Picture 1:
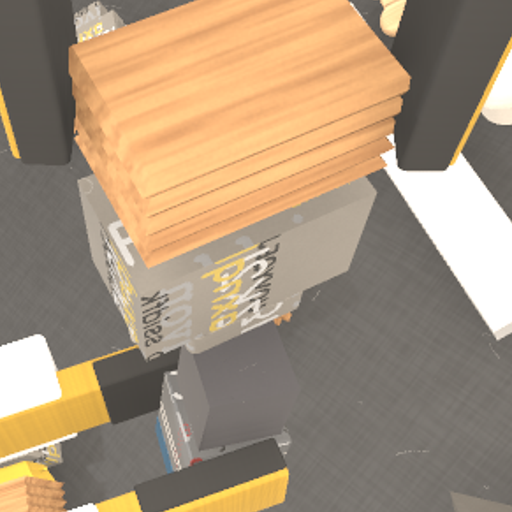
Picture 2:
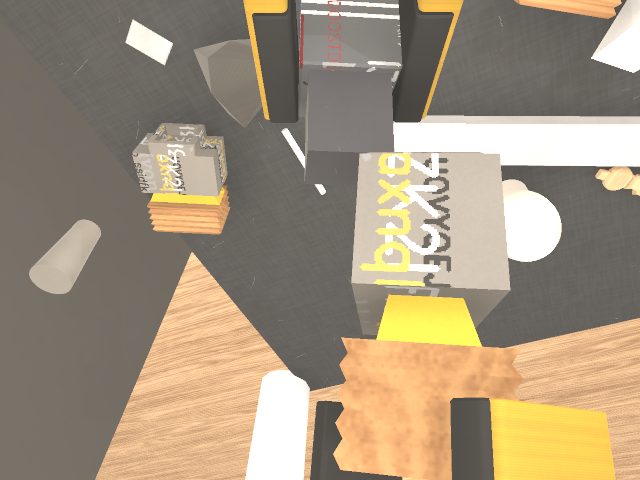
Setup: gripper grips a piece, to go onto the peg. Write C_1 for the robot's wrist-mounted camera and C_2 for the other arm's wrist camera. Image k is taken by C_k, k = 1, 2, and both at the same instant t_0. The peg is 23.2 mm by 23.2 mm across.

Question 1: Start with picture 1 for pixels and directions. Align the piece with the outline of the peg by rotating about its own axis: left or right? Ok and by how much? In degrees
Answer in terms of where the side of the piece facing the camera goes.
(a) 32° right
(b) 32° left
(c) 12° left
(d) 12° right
c
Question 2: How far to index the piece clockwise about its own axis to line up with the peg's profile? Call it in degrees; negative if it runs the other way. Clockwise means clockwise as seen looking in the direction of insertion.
12
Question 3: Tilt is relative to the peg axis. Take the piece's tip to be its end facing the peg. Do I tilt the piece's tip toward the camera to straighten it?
Yes.
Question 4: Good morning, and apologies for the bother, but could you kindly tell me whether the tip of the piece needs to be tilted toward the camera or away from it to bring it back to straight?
Toward
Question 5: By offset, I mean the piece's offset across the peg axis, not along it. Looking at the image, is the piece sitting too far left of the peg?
Yes
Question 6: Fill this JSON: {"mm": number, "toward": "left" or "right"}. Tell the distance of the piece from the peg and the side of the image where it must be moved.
{"mm": 10.5, "toward": "right"}
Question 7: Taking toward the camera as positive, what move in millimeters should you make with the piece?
18.7 mm
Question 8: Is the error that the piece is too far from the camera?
Yes
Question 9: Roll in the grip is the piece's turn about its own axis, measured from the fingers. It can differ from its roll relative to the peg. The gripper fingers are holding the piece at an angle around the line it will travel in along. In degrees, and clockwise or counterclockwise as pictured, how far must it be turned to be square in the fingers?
28 degrees, clockwise
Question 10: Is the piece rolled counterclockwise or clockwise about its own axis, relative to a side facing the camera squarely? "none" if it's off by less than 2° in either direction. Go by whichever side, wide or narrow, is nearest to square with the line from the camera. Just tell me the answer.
counterclockwise
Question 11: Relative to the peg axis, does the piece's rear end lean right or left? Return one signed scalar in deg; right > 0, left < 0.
-3
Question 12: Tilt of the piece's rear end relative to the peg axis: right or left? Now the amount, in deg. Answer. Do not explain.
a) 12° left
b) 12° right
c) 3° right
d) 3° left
d
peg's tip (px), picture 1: (241,358)
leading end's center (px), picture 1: (218,282)
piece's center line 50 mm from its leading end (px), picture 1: (229,154)
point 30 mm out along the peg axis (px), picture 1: (263,285)
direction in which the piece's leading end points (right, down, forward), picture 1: [0.00, 0.41, 0.91]
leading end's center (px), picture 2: (419,182)
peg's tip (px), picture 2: (345,170)
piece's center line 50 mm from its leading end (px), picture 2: (418,357)
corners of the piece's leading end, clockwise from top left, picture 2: (362,151), (487,151), (466,207), (366,206)
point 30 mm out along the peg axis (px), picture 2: (346,271)
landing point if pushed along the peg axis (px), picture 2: (418,172)
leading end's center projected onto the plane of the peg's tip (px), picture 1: (216,289)
